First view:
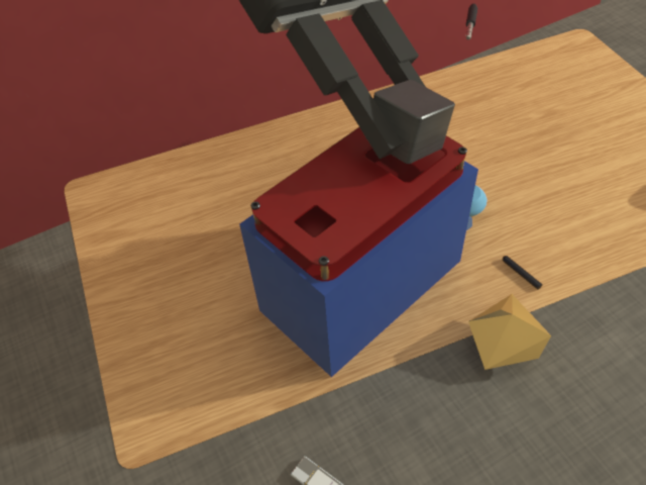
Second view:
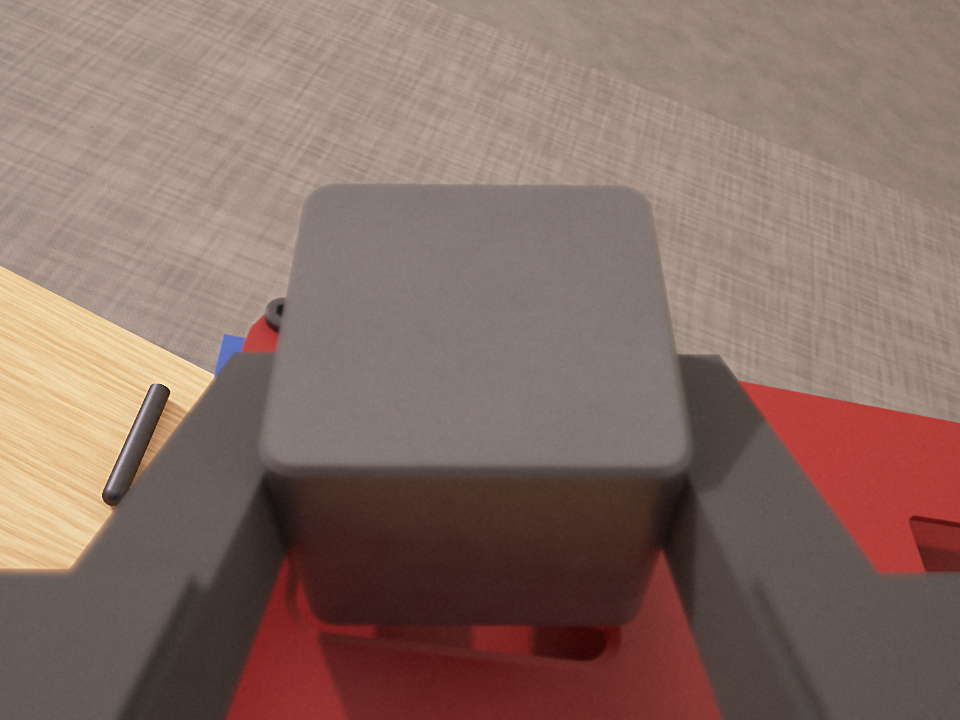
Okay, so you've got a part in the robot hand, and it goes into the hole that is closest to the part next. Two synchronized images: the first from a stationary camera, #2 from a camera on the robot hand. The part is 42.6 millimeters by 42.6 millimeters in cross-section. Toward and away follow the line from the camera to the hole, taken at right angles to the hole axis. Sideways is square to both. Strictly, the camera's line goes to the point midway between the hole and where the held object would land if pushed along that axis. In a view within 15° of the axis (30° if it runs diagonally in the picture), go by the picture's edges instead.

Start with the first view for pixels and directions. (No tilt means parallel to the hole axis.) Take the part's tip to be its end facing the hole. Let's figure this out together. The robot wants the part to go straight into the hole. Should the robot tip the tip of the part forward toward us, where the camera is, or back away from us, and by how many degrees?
Back away from us, 13 degrees.
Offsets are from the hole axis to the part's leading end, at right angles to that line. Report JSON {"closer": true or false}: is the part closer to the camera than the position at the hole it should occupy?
{"closer": false}
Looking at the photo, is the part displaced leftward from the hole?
Yes
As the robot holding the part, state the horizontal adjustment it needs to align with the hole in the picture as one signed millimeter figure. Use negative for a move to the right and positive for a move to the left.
-1.3 mm
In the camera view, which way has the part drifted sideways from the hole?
To the left
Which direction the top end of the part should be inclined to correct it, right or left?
It should be inclined to the left.
